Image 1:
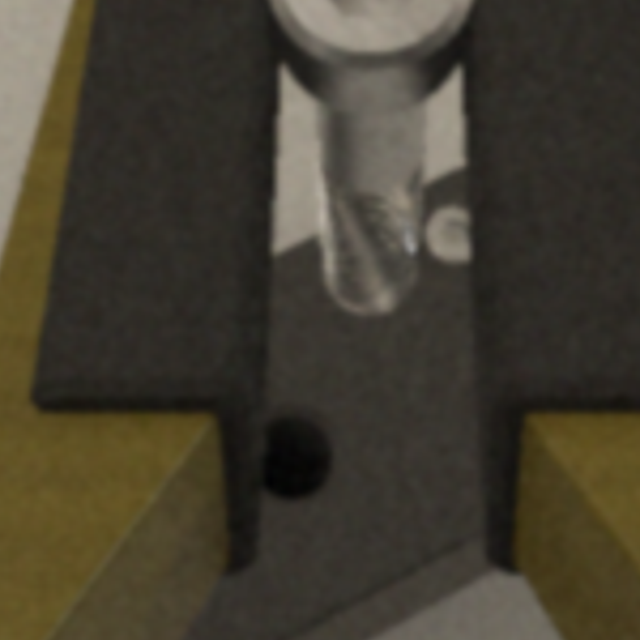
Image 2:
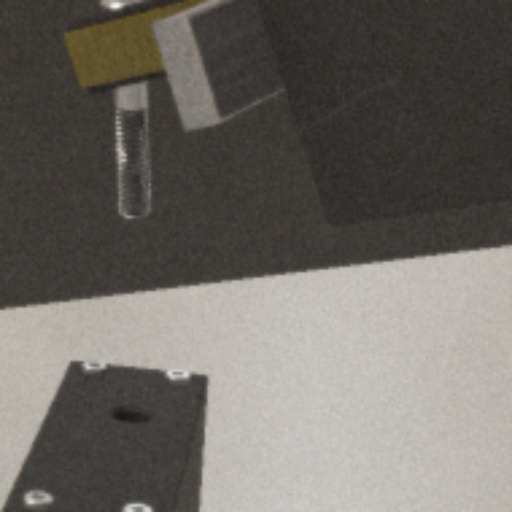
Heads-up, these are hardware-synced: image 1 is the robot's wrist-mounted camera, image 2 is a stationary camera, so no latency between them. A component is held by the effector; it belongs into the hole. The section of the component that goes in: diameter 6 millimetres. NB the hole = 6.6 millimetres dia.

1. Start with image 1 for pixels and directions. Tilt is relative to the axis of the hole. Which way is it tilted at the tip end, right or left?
right

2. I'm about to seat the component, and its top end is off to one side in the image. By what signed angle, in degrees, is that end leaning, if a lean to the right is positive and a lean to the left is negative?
-7°

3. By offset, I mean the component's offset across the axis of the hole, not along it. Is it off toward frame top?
Yes

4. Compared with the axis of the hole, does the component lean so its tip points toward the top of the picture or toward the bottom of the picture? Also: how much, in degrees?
1° down
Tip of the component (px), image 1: (371, 269)
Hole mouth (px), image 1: (293, 455)
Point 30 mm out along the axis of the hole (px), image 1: (336, 345)
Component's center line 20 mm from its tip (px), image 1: (371, 145)
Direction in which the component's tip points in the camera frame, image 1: [0.00, 0.54, 0.84]
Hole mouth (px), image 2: (131, 414)
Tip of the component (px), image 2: (135, 212)
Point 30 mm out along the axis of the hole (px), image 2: (140, 257)
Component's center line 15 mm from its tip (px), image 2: (132, 134)
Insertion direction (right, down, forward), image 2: [-0.03, 0.98, 0.21]
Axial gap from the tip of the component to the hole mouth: 3.8 cm
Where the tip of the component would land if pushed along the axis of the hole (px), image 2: (124, 408)
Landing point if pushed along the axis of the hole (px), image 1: (309, 422)

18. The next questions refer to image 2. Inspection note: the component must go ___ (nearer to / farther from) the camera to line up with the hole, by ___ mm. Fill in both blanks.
Nearer to, 2 mm

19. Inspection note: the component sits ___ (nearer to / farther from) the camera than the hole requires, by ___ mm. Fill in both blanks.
Farther from, 2 mm
